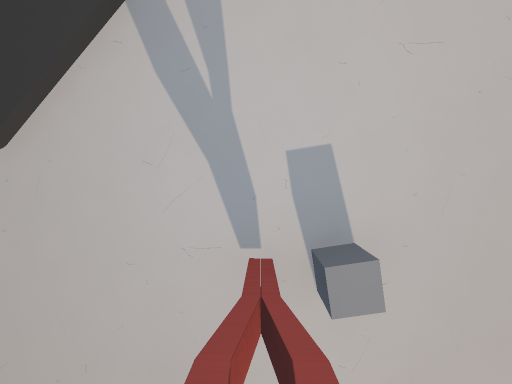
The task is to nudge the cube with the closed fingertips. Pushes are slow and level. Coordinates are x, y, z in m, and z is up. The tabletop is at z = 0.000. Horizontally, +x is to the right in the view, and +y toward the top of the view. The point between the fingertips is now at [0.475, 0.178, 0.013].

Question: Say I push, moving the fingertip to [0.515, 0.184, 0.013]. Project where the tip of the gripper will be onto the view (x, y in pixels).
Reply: [329, 265]

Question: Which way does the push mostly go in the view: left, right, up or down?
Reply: right

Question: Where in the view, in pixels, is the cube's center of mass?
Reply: [344, 277]

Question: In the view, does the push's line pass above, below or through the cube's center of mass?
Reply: Above it

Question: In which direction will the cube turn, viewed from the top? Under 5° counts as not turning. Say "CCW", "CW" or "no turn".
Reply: CW

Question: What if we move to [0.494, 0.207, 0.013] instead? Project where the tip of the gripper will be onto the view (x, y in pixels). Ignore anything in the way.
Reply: [294, 224]

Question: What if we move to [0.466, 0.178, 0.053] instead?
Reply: [236, 323]

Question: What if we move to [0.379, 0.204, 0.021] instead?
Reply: [80, 233]

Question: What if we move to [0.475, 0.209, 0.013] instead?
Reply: [260, 221]

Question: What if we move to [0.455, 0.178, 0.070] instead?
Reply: [194, 362]

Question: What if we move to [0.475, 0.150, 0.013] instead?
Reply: [260, 321]
